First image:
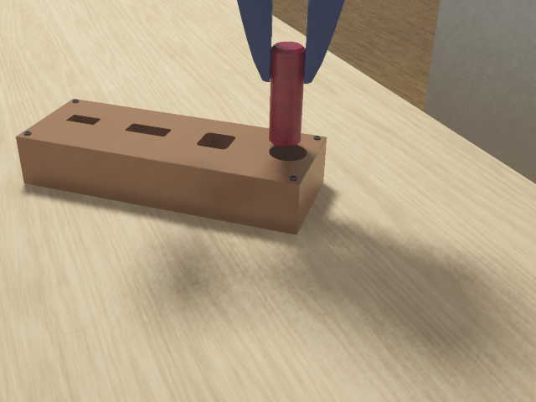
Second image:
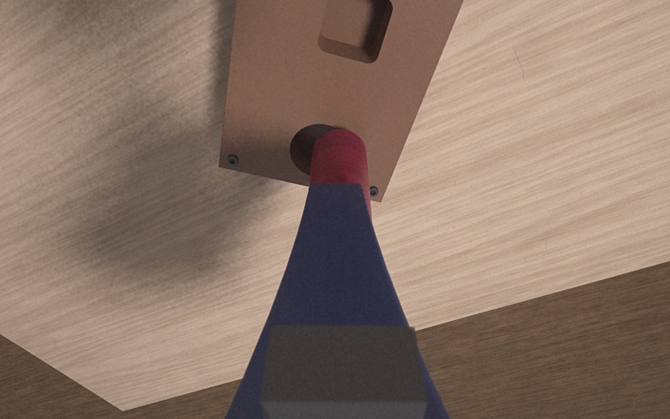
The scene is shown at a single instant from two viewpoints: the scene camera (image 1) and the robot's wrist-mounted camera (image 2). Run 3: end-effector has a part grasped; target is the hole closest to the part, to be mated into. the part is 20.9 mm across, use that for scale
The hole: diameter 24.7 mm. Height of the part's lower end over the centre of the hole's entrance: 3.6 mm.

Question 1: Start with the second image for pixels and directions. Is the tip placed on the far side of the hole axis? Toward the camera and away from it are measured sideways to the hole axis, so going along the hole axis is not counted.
No
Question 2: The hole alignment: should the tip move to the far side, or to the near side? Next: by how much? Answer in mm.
Far side, 3 mm
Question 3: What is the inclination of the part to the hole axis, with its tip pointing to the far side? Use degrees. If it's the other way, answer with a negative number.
0
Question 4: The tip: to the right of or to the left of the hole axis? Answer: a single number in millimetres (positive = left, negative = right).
-8
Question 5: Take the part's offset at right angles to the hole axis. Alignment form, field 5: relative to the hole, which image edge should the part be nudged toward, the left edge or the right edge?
Left edge
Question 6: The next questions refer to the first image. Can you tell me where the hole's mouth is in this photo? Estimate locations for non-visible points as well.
[288, 152]
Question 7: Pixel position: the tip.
[284, 141]
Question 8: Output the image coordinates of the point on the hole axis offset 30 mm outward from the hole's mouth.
[290, 108]
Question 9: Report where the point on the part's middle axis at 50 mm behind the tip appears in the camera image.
[287, 67]
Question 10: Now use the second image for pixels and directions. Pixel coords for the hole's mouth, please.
[320, 151]
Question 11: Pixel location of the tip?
[339, 150]
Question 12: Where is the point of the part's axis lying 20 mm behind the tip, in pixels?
[339, 179]
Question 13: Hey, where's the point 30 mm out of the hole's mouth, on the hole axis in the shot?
[316, 195]
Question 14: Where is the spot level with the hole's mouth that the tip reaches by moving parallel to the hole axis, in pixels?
[339, 146]
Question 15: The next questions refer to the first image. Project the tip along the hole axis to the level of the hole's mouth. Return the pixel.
[284, 146]
